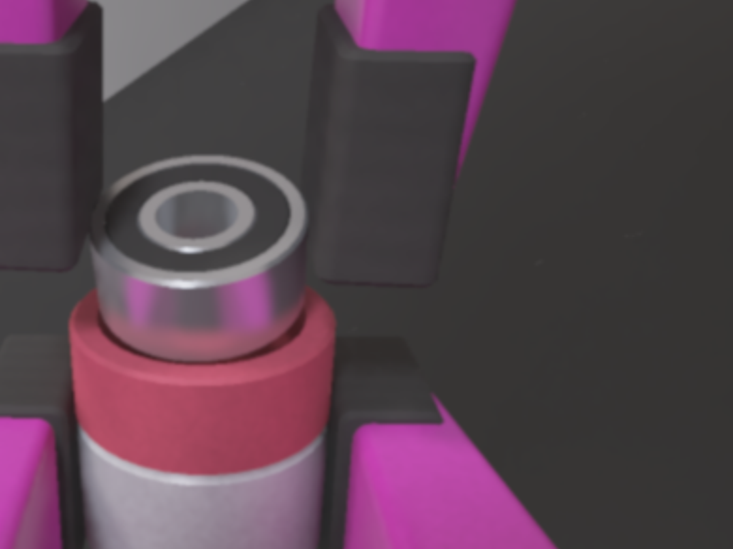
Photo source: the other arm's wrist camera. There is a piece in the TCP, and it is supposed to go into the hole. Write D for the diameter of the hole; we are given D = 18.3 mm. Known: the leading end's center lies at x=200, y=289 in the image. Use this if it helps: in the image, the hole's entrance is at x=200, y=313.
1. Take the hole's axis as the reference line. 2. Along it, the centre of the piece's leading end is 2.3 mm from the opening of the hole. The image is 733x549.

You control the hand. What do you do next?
Tilt the piece's rear end 2° right and 14° farther from the camera, pivoting on its leading end. Then slide it straight in.
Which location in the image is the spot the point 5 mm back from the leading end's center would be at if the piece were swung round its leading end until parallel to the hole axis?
x=200, y=236
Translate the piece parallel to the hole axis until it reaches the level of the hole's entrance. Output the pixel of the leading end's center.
x=200, y=313
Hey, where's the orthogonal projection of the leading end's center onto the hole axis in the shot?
x=200, y=289
